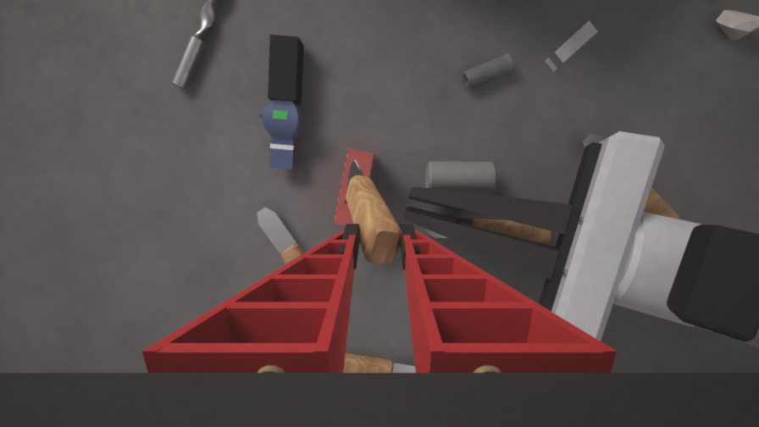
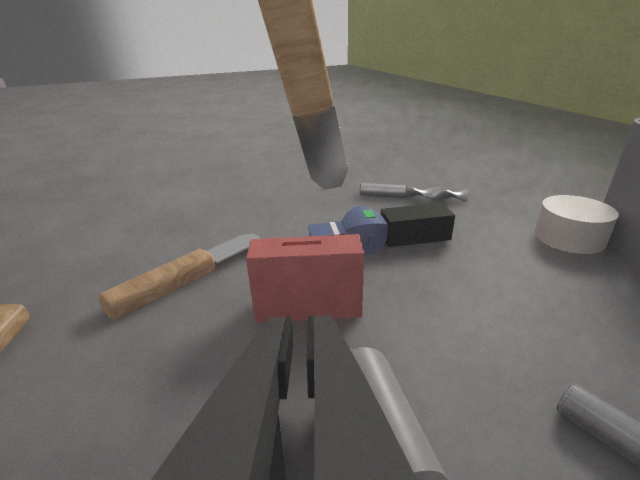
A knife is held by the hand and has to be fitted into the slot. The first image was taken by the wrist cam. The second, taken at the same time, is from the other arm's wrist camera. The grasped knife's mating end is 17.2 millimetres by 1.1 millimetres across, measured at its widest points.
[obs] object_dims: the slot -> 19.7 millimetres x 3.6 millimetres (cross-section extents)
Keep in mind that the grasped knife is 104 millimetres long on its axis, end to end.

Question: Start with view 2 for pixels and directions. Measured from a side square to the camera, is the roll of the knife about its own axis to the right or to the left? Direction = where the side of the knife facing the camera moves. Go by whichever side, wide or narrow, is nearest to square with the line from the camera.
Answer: left
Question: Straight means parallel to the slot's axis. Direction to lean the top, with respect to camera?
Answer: Away from the camera.
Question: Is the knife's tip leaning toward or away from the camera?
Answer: It's leaning away from the camera.
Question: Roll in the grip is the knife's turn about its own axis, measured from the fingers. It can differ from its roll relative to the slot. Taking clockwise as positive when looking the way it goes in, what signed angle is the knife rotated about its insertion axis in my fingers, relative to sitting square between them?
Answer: 16°
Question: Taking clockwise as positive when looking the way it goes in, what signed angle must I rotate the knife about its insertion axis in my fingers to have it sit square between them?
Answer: -16°
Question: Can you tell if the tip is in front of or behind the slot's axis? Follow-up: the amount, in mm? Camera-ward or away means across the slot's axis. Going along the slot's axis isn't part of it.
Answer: 1 mm behind
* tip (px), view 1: (350, 170)
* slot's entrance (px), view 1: (349, 190)
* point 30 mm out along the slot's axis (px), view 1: (345, 194)
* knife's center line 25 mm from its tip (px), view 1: (355, 181)
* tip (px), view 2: (332, 187)
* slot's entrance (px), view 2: (301, 243)
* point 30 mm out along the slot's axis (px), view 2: (298, 187)
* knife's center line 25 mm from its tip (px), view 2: (321, 141)
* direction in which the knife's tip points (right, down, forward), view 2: [0.22, 0.69, 0.69]
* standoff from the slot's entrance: 29 mm
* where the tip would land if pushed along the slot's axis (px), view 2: (333, 241)
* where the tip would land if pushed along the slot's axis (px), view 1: (353, 169)
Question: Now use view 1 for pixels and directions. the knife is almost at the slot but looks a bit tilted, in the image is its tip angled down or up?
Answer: its tip is angled up.
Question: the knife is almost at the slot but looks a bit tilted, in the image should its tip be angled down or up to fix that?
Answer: its tip should be angled down.
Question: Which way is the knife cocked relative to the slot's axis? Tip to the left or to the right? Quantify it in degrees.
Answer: 12 degrees left
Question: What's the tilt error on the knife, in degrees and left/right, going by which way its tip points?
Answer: 12° left
